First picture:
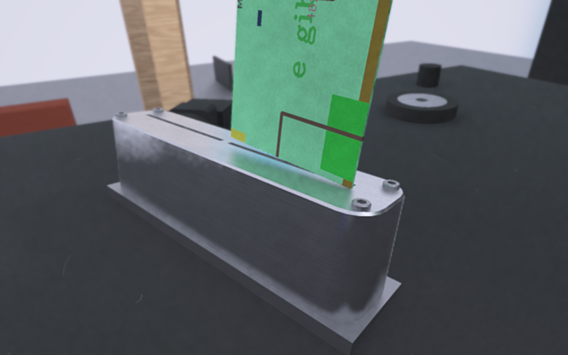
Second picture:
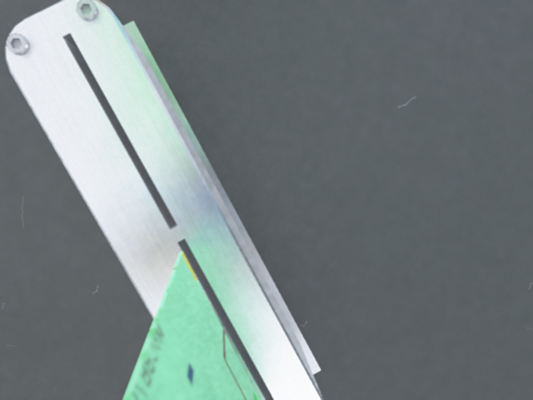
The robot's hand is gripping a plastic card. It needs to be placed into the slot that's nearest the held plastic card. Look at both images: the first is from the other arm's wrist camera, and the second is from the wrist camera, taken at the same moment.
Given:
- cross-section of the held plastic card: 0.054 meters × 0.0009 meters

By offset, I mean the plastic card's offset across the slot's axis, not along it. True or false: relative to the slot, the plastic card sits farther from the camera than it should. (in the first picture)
False
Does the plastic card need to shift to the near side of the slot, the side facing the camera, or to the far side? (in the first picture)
far
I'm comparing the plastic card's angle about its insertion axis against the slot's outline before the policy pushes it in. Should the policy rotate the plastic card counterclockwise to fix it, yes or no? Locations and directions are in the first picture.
Yes.
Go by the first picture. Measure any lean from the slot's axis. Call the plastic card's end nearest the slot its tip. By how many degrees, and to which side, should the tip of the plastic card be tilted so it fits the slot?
2° to the right
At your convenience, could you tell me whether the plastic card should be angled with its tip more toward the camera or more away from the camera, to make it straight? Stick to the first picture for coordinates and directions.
Toward
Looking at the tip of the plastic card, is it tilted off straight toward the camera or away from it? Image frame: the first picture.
Away
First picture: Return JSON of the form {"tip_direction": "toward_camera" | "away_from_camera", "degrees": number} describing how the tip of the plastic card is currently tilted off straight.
{"tip_direction": "away_from_camera", "degrees": 2}
